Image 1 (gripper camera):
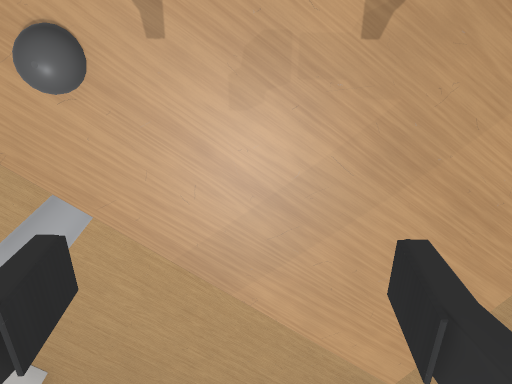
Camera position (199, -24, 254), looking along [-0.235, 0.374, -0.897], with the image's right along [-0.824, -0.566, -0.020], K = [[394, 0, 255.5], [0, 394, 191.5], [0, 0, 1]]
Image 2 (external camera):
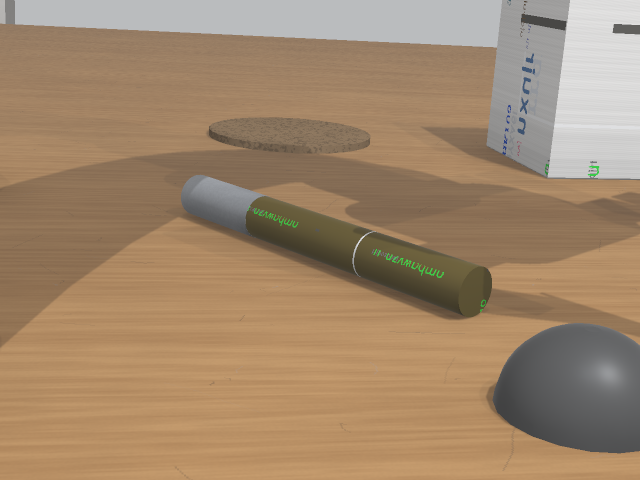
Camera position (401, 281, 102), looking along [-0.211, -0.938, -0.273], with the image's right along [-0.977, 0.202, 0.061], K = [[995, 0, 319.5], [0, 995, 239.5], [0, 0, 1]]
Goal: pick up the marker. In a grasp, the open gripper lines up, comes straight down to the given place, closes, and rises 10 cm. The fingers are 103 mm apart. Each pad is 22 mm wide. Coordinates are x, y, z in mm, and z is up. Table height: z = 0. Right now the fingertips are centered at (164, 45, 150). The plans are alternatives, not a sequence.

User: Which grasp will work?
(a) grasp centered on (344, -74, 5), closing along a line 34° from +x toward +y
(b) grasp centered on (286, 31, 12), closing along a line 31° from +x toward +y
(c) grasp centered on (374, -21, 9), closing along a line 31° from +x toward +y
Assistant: (a)

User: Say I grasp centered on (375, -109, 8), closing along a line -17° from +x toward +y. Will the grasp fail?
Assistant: Yes.

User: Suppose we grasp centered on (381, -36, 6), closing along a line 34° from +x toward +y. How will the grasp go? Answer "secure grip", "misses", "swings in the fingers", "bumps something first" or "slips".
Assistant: bumps something first
